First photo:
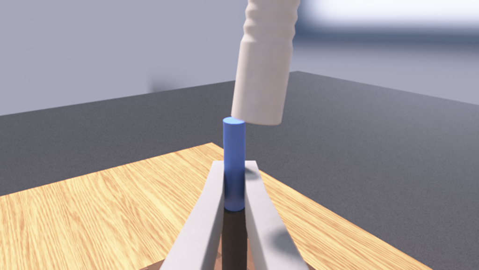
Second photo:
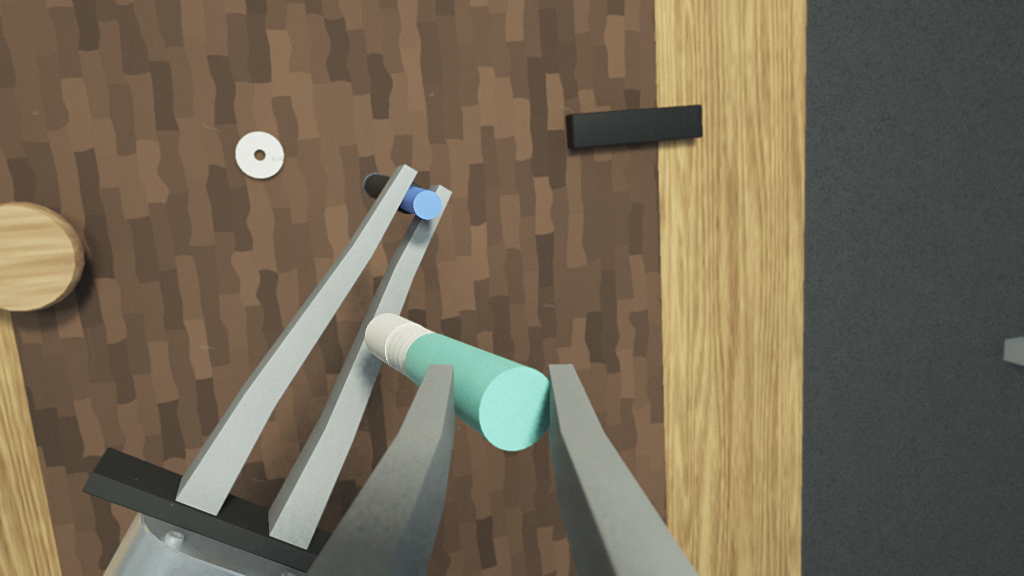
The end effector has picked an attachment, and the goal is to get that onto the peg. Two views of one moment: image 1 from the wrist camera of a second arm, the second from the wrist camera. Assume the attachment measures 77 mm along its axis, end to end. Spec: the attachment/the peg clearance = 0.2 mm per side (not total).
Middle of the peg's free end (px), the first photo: [234, 120]
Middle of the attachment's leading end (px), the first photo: [255, 119]
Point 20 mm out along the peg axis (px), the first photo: [234, 64]
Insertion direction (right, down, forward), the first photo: [0.00, 0.94, 0.35]
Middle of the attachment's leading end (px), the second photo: [386, 335]
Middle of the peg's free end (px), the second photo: [427, 205]
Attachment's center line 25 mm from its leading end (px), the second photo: [418, 353]
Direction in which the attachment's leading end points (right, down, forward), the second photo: [-0.44, -0.11, 0.89]
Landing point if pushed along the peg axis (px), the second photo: [381, 325]
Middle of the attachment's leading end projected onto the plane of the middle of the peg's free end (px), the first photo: [254, 163]

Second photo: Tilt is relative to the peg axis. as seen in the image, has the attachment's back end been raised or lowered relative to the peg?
it's been raised.

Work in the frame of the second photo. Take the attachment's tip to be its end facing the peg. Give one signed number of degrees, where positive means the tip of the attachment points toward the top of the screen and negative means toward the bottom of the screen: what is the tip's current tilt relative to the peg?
-3

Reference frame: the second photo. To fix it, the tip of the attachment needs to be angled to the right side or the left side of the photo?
It needs to be angled to the right side.

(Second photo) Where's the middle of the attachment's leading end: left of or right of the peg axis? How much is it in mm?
14 mm left

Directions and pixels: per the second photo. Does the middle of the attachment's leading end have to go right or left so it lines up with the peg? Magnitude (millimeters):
14 mm right

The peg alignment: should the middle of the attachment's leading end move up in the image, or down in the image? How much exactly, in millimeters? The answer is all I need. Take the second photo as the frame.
34 mm up

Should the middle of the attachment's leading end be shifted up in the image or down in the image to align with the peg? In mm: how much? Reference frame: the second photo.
34 mm up

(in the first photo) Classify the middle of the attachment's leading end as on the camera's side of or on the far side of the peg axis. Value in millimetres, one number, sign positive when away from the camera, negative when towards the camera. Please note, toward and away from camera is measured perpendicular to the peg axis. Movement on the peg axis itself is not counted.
-37

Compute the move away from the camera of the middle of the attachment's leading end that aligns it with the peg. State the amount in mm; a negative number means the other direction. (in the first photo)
37
